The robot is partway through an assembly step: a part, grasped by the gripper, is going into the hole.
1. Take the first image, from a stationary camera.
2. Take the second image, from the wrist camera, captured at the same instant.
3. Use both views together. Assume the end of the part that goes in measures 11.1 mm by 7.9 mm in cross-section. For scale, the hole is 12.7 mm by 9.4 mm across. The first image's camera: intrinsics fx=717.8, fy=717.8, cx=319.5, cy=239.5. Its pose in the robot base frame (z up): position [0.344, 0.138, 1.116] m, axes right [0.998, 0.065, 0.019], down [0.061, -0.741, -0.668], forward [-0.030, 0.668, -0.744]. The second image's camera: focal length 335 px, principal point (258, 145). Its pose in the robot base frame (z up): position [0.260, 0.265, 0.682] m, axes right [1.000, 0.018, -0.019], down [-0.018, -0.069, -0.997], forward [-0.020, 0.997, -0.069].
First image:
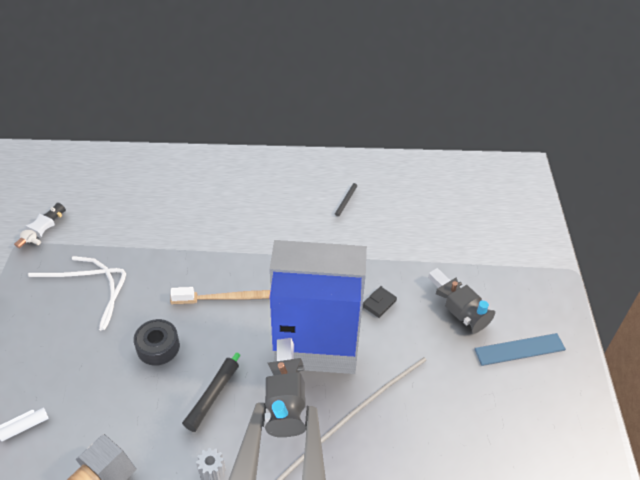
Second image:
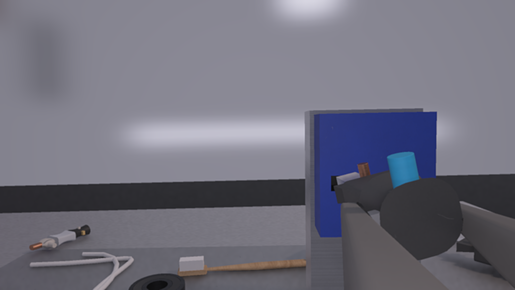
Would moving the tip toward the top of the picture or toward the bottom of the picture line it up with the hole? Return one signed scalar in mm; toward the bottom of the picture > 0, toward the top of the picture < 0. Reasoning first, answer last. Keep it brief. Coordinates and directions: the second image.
Tip at (347, 181), hole at (341, 183)
Gap along the axis ≈ 14.3 mm
Pushed straight in, it lands at (341, 177)
Its miss has a component of 6.4 px toward the top of the picture
Scale that way ≈ 1.66 px/mm
Offset = 6.4 / 1.66 = 3.9 mm
Answer: 3.9
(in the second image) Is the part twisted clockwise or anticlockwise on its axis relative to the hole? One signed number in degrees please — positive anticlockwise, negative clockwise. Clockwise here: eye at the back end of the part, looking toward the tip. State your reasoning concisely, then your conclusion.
Across its tip, its midline runs from (345, 174) to (348, 187)
Matched to the hole, that would run from (347, 174) to (347, 187)
So it's rolled about 13° anticlockwise
Answer: 13
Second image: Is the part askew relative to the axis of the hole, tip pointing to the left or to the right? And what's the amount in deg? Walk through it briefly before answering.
Tip at (347, 181)
50 mm back along its center line: (389, 202)
If it were straight, that would be at (376, 203)
The difference has a component of 13.3 px to the right
At about 2.48 px/mm, that's 13.3 / 2.48 = 5.4 mm
Its back end leans asin(5.4 / 50) = 6° that way, so its tip points to the left
Answer: 6° left
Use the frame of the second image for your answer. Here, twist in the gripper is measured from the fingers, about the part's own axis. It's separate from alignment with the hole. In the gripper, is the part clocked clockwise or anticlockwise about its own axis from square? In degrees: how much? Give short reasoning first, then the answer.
Across its tip, its midline runs from (345, 174) to (348, 187)
Square in the fingers, that would run from (347, 174) to (347, 187)
So it's rolled about 13° anticlockwise
Answer: 13° anticlockwise
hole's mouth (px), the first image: (287, 329)
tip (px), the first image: (285, 341)
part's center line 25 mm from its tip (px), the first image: (285, 369)
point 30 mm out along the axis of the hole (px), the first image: (283, 361)
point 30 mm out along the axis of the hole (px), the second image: (354, 194)
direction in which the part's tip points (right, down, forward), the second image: [-0.08, -0.07, 0.99]
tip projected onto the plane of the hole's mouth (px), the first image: (287, 326)
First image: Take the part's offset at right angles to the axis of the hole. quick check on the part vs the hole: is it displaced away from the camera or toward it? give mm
toward the camera, 3.8 mm
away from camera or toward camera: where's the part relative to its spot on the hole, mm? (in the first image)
toward camera, 3.8 mm
